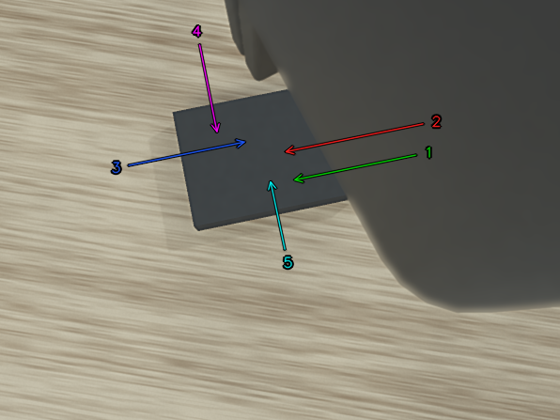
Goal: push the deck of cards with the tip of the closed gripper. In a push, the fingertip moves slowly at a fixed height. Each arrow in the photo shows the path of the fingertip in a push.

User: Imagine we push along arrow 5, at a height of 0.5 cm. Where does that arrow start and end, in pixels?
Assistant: From (284, 249) to (270, 181)

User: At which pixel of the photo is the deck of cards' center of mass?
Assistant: (266, 155)

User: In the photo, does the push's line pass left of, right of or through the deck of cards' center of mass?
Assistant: Through it

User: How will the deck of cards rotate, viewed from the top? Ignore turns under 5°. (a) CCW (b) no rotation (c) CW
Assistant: b
